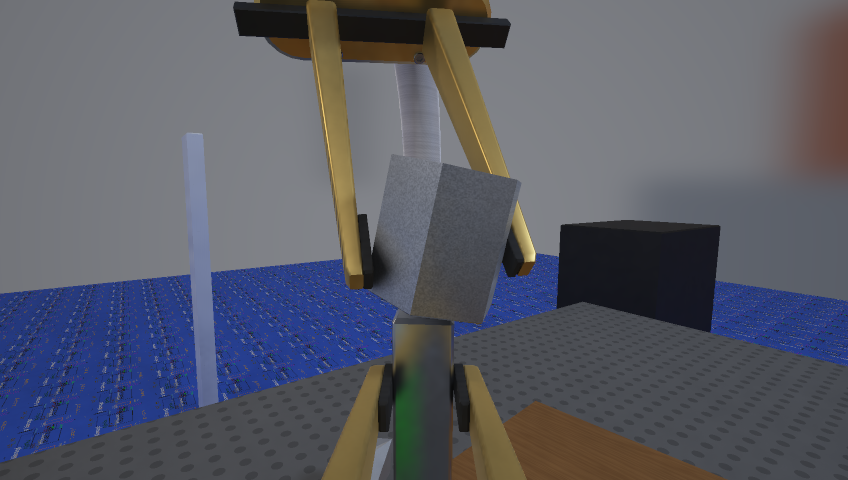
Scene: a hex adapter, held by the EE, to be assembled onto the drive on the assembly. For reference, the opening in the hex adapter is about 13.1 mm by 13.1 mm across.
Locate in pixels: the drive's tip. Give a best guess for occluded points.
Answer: (424, 310)
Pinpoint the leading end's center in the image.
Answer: (430, 297)
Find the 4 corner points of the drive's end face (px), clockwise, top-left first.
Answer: (403, 302), (450, 303), (449, 319), (396, 317)
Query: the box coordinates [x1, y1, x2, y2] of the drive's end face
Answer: [396, 302, 450, 319]
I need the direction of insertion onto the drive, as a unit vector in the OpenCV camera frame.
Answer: [0.00, 0.99, 0.14]
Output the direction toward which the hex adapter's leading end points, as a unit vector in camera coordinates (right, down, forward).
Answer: [-0.21, 0.97, 0.16]
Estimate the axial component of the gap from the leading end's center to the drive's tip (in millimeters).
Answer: 2.8
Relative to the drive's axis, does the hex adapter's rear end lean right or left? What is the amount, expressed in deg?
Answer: 12° right
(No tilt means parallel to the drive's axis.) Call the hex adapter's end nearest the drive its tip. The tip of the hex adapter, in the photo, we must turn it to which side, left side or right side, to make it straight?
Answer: right
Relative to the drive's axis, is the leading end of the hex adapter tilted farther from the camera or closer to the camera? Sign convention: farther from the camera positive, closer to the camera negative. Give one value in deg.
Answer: 1
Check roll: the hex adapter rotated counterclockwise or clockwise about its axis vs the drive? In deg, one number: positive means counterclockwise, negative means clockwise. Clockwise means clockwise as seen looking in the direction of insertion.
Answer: -12
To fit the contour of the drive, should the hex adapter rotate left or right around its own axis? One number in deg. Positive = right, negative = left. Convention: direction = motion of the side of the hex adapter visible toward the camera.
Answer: 12
